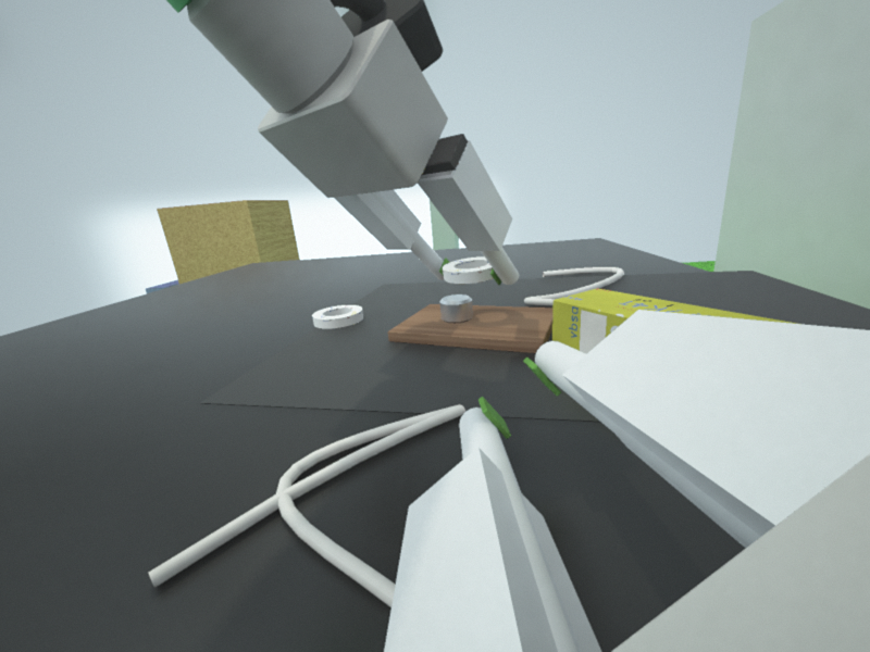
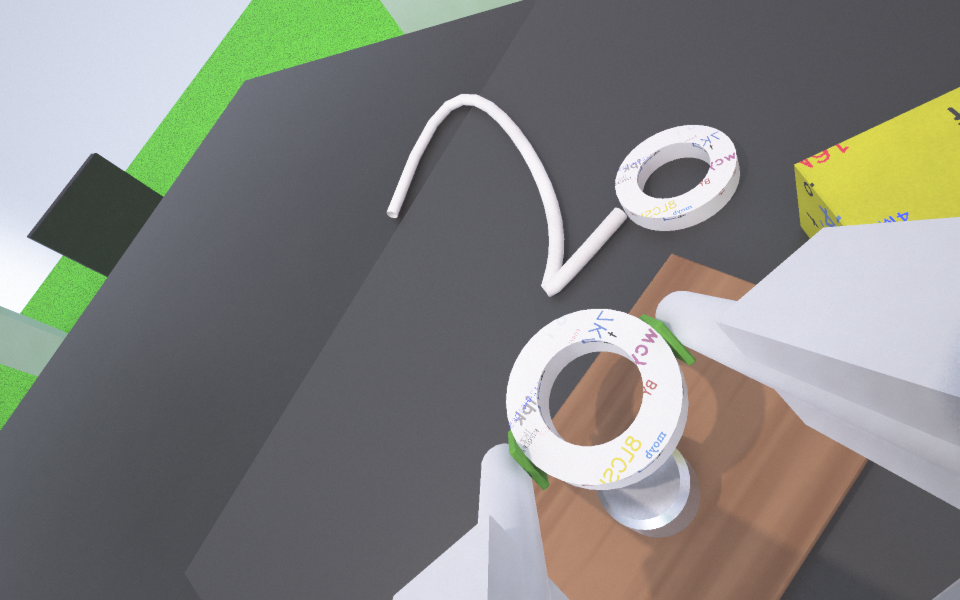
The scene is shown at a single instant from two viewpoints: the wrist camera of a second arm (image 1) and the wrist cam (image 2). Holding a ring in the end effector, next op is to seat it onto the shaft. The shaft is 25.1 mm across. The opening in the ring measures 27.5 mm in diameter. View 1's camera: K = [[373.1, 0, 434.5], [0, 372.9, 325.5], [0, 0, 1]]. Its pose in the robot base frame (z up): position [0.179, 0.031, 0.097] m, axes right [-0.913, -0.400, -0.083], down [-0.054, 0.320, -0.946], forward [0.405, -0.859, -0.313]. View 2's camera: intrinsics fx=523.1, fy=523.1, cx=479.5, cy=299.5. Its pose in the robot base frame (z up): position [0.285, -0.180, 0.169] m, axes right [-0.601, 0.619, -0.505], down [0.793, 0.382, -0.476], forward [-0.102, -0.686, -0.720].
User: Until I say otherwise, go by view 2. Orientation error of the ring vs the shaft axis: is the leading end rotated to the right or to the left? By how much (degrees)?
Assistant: Left, 2.5°

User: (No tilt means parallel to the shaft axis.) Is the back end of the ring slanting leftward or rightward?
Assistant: It slants rightward.

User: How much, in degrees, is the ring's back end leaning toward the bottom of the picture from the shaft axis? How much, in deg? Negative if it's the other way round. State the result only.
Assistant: 4.5

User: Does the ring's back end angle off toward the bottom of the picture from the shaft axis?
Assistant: Yes

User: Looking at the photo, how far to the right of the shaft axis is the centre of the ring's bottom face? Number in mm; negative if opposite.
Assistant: -3.7

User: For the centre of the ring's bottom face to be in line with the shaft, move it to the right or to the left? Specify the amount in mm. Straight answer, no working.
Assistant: Right, 3.7 mm

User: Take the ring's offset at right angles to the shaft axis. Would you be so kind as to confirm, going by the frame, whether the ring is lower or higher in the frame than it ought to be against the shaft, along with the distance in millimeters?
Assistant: Higher, 17.1 mm

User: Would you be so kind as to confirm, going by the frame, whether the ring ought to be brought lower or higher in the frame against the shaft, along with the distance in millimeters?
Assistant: Lower, 17.1 mm
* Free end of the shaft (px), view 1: (455, 298)
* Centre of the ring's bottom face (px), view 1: (472, 275)
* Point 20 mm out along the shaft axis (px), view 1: (454, 272)
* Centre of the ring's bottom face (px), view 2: (597, 400)
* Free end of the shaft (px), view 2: (638, 477)
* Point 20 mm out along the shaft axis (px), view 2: (614, 457)
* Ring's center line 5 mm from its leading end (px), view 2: (592, 395)
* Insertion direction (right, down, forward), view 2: [0.51, 0.48, 0.72]
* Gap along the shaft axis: 14.8 mm
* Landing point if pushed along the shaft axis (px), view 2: (615, 417)
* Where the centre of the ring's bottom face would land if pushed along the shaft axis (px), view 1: (473, 293)

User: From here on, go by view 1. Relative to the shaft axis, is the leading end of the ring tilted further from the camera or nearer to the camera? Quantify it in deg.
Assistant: Further, 4.1°
